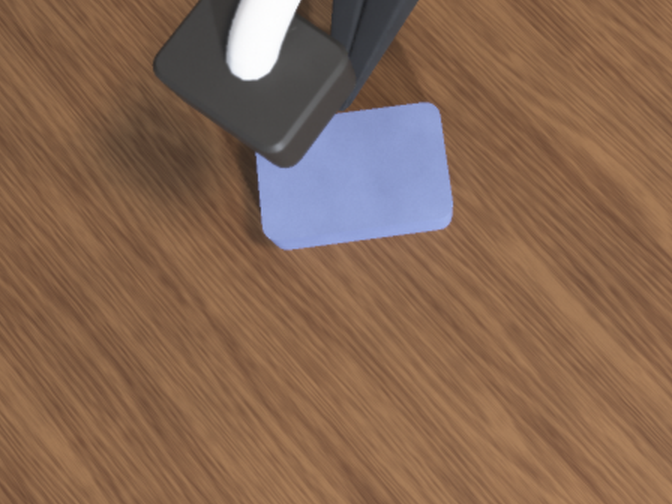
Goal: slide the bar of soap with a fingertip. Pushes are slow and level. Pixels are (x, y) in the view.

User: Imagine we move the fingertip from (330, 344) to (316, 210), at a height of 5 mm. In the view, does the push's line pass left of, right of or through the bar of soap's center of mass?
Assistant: Left of it

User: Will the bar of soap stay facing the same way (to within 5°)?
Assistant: No.
